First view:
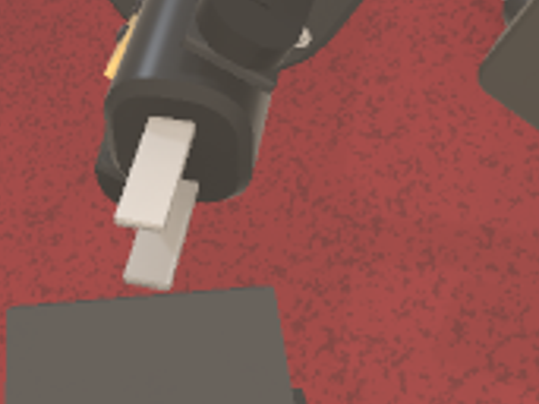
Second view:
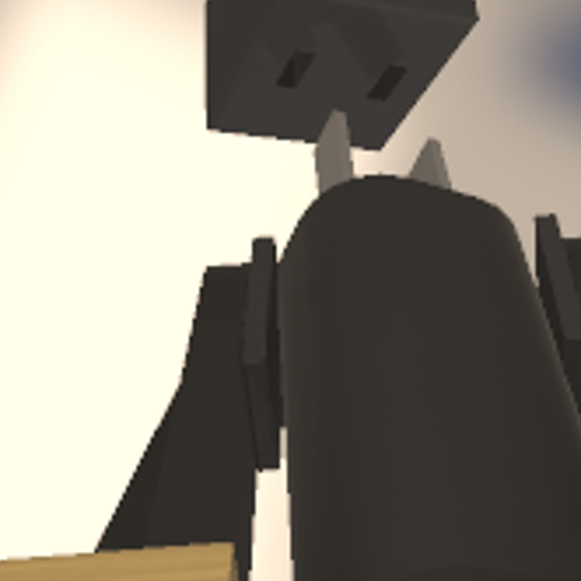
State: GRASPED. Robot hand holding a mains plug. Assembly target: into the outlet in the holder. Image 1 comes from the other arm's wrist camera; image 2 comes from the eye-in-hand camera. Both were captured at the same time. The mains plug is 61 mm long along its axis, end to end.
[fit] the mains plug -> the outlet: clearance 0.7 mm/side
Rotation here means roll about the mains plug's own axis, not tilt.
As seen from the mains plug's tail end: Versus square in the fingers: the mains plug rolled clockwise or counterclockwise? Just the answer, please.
clockwise

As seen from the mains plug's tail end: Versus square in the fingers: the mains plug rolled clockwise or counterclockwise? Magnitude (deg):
clockwise, 28°

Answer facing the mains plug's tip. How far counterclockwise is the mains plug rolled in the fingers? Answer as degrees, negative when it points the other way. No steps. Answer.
28
